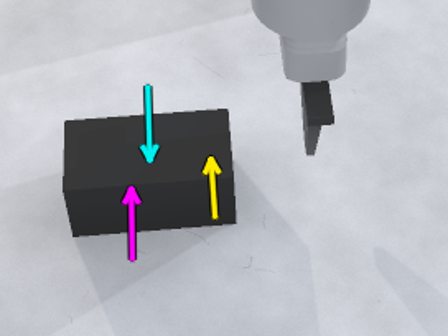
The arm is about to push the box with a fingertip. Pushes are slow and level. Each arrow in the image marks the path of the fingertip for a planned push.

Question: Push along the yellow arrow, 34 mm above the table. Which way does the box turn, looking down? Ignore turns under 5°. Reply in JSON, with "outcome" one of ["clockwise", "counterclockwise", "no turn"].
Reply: {"outcome": "counterclockwise"}
